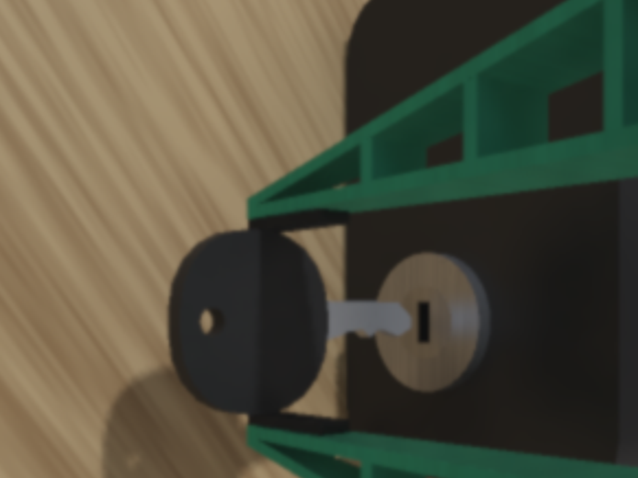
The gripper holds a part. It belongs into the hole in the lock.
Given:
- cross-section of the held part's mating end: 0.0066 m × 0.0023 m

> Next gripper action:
It's lined up and straight, so push it straight in.
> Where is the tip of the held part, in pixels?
[405, 322]
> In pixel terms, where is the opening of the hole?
[423, 322]
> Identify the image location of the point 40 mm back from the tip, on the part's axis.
[209, 321]
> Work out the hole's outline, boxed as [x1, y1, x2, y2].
[417, 301, 429, 343]
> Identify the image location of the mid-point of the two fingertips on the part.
[261, 322]
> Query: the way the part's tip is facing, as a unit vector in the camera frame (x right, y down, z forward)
[0.79, 0.00, 0.61]
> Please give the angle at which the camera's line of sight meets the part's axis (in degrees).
43.3°
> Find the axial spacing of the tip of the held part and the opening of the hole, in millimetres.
4.6 mm
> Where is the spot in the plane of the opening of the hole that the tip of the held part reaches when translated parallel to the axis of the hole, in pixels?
[424, 322]
